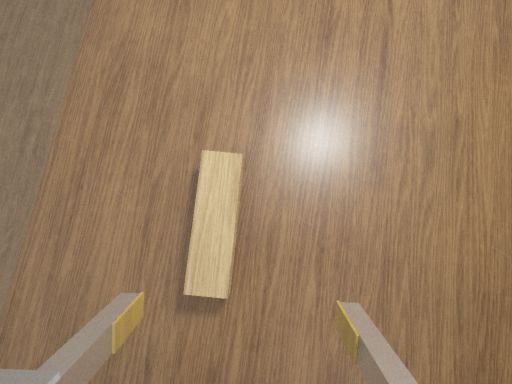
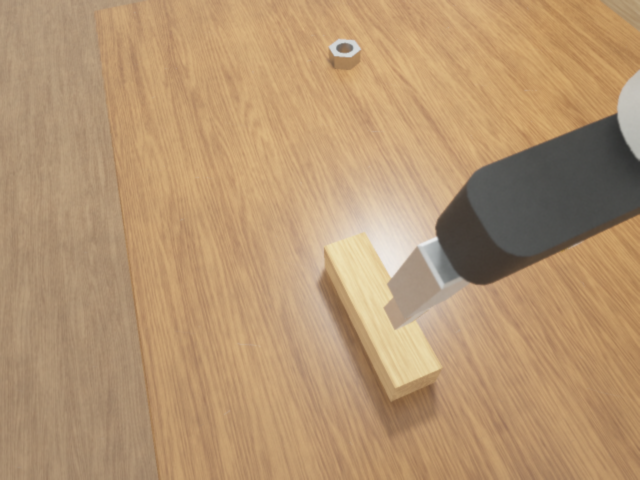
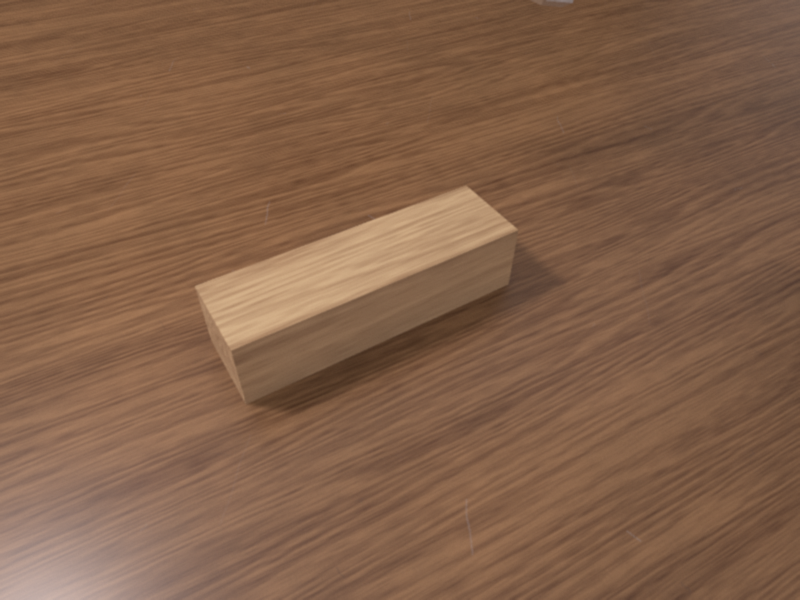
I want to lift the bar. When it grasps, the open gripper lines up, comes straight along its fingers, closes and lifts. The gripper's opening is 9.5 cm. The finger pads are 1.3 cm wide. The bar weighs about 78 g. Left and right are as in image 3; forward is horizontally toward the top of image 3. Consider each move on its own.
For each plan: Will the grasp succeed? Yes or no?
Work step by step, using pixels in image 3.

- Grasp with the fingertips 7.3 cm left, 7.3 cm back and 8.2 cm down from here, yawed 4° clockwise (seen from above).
Open fingertips: [178, 204] and [273, 368]
Their height above the table: 4.0 cm
Way in: clear.
Between the pads: nothing. They close 0.8 cm short of it.
Answer: No

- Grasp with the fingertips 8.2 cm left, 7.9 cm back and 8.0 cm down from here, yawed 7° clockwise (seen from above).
Open fingertips: [156, 208] and [230, 385]
Their height above the table: 4.1 cm
Way in: clear.
Between the pads: nothing. They close 1.0 cm short of it.
Answer: No
